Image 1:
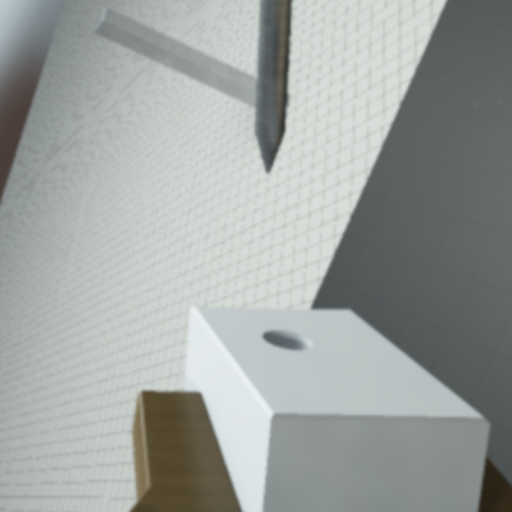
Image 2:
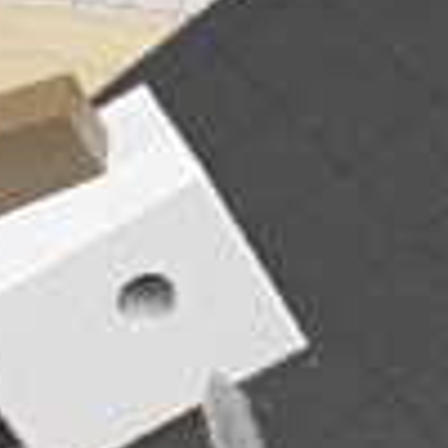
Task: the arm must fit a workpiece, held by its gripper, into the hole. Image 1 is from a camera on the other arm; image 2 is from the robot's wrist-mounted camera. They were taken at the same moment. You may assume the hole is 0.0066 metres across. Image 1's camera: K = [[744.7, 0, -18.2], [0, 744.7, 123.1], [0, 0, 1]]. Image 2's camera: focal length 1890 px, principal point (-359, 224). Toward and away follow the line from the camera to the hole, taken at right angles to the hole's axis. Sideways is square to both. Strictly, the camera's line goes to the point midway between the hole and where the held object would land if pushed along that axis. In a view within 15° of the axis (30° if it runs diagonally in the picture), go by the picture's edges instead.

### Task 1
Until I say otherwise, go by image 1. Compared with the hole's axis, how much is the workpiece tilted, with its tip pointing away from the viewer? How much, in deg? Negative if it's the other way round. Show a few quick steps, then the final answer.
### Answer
If it were straight, the workpiece would be seen about 79° from end-on
It's seen about 72° from end-on
Its rear end leans 79 - 72 = 7° toward the viewer, so its tip points away from the viewer
Answer: 7
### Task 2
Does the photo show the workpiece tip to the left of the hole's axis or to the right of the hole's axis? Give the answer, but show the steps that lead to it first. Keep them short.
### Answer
Tip at (267, 173), hole at (286, 339)
Gap along the axis ≈ 23.8 mm
Pushed straight in, it lands at (253, 331)
Its miss has a component of 33.6 px to the left
Scale that way ≈ 7.47 px/mm
Offset = 33.6 / 7.47 = 4.5 mm
Answer: Left
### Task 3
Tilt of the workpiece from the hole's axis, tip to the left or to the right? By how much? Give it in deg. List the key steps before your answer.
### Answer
Tip at (267, 173)
20 mm back along its center line: (274, 32)
If it were straight, that would be at (280, 31)
The difference has a component of 5.4 px to the left
At about 7.84 px/mm, that's 5.4 / 7.84 = 0.7 mm
Its rear end leans asin(0.7 / 20) = 2° that way, so its tip points to the right
Answer: 2° right
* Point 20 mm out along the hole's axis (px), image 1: (299, 204)
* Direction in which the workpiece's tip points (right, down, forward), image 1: [0.05, 0.97, 0.24]
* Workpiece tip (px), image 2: (214, 372)
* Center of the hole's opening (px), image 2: (147, 299)
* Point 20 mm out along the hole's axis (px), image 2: (197, 393)
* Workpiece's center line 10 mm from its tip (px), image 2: (231, 425)
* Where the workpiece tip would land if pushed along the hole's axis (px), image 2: (152, 262)
